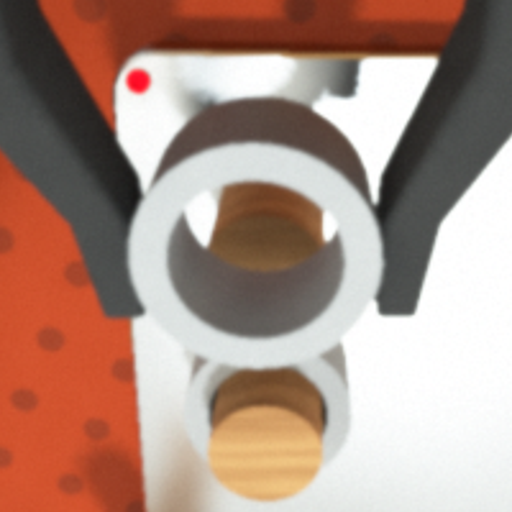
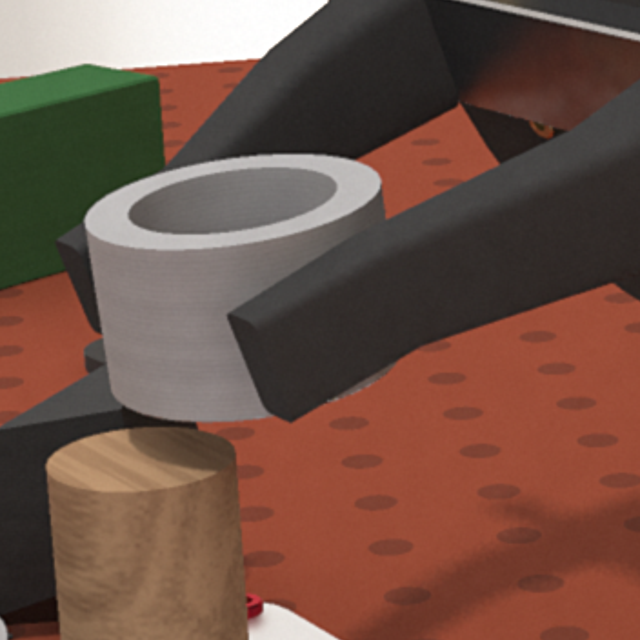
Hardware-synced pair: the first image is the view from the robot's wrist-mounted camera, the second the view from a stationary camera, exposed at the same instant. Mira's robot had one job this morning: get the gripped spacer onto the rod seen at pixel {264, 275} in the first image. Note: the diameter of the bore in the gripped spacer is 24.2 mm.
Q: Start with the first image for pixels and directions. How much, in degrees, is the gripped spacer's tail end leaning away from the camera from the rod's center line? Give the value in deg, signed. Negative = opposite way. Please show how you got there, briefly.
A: Leading end at (262, 202)
20 mm back along its center line: (255, 262)
If it were straight, that would be at (255, 251)
The difference has a component of 11.0 px farther from the camera
At about 6.84 px/mm, that's 11.0 / 6.84 = 1.6 mm
Its tail end leans asin(1.6 / 20) = 5° that way, so its leading end points closer to the camera
So: 5

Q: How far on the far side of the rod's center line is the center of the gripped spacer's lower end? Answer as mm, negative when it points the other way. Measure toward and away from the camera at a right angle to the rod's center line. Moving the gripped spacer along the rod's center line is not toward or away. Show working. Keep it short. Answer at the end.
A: The first image: leading end at (262, 202), rod at (264, 275)
The second image: leading end at (256, 366), rod at (141, 458)
Let g be the gap along the axis, d the offset away from the first image's camera, and s the offset to the right in the first image
s ≈ -1.7 mm
In the first image it looks -11.2 mm out along the axis: 0.41 g + 0.91 d + 0.01 s = -11.2
In the second image it looks 9.4 mm out along the axis: 0.94 g - 0.11 d - 0.31 s = 9.4
Solving: g = 7.6 mm, d = -15.7 mm
So: -15.7
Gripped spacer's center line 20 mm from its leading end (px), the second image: (233, 202)
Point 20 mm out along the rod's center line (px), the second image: (127, 289)
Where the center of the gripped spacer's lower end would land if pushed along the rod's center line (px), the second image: (260, 428)
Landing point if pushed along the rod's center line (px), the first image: (264, 186)
